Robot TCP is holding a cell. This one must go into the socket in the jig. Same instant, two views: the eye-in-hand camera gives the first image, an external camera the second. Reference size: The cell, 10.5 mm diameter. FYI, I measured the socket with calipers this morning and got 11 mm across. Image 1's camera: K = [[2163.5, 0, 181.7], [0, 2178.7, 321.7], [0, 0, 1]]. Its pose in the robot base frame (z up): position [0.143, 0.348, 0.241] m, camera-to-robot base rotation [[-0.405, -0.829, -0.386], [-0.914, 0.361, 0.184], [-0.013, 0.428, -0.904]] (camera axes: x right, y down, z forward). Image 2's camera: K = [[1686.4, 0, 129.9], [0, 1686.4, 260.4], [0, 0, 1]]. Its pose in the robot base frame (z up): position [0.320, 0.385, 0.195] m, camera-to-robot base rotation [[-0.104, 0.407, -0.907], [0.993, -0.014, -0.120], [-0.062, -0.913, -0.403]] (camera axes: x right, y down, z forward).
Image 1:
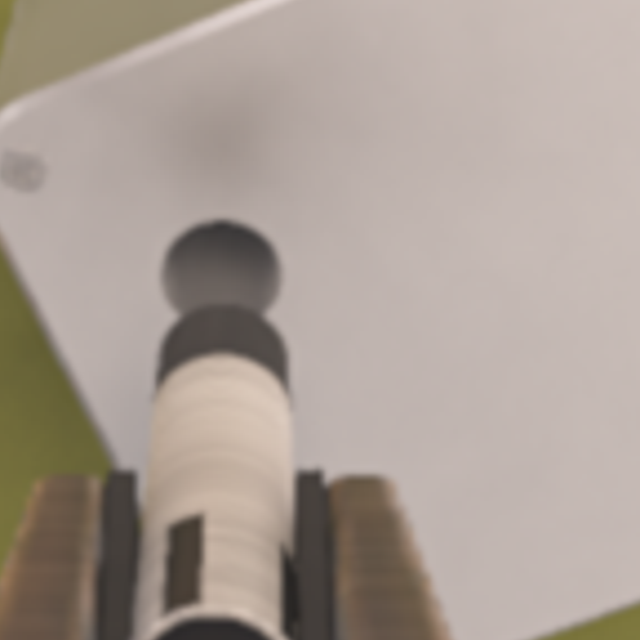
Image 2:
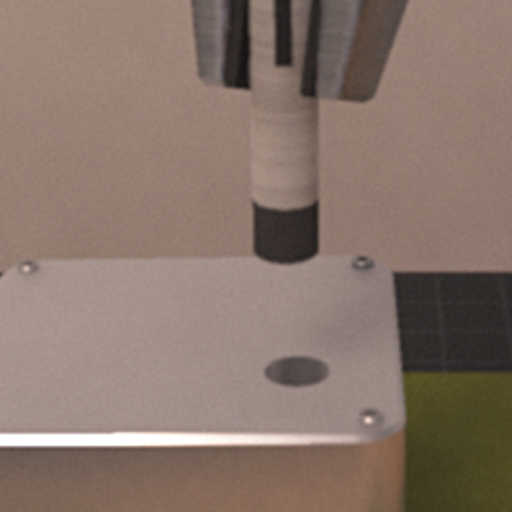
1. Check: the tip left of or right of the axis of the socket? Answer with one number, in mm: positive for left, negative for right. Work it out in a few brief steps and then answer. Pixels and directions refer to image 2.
Tip at (286, 252), socket at (297, 371)
Gap along the axis ≈ 22.8 mm
Pushed straight in, it lands at (289, 378)
Its miss has a component of 7.8 px left
Scale that way ≈ 6.06 px/mm
Offset = 7.8 / 6.06 = 1.3 mm
Answer: 1.3

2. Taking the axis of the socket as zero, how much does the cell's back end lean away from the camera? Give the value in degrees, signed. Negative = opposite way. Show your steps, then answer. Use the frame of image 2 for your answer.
Tip at (286, 252)
30 mm back along its center line: (284, 72)
If it were straight, that would be at (281, 72)
The difference has a component of 0.3 px closer to the camera
At about 2.0 px/mm, that's 0.3 / 2.0 = 0.2 mm
Its back end leans asin(0.2 / 30) = 0° that way
Answer: 0

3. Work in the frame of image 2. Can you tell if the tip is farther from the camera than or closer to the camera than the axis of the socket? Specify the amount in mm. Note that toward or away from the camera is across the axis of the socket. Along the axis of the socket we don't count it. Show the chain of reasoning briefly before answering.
Image 2: tip at (286, 252), socket at (297, 371)
Image 1: tip at (223, 361), socket at (221, 276)
Let g be the gap along the axis, d the offset away from image 2's camera, and s the offset to the right in image 2
s ≈ -1.3 mm
In image 2 it looks 19.0 mm out along the axis: 0.88 g + 0.47 d = 19.0
In image 1 it looks 6.7 mm out along the axis: 0.41 g + 0.83 d + 0.38 s = 6.7
Solving: g = 23.0 mm, d = -2.7 mm
Answer: 2.7 mm closer
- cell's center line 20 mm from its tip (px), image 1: (219, 486)
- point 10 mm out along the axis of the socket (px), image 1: (221, 324)
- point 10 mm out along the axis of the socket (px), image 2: (295, 317)
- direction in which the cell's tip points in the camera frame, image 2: [0.04, 0.91, 0.41]
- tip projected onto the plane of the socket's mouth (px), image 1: (222, 247)

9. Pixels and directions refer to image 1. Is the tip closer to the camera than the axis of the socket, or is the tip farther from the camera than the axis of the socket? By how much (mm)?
2.8 mm closer

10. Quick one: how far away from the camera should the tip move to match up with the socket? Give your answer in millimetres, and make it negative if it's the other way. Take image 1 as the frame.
2.8
